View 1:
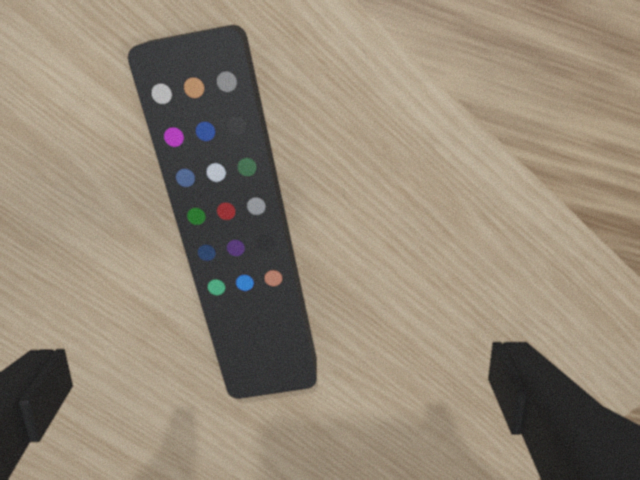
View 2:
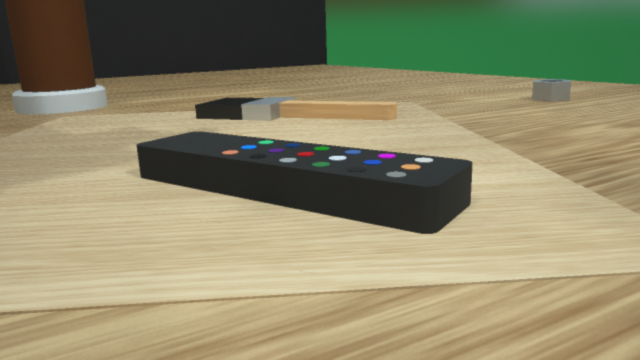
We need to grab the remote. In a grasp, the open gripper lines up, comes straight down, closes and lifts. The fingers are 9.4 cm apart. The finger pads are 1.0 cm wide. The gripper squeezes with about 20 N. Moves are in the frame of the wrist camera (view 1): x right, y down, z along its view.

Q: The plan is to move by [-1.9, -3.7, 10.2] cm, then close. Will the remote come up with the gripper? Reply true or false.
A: true

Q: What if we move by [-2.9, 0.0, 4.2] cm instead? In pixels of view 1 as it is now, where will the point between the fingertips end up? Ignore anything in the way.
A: [190, 333]

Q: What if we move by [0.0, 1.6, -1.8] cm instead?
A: [273, 462]

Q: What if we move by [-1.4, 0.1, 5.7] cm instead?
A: [247, 330]

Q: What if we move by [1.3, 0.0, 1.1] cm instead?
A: [334, 353]

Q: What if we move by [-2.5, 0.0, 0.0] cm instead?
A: [169, 363]

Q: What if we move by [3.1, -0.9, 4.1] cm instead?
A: [393, 304]

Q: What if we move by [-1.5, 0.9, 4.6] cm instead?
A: [239, 362]

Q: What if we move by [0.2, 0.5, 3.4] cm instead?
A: [293, 355]
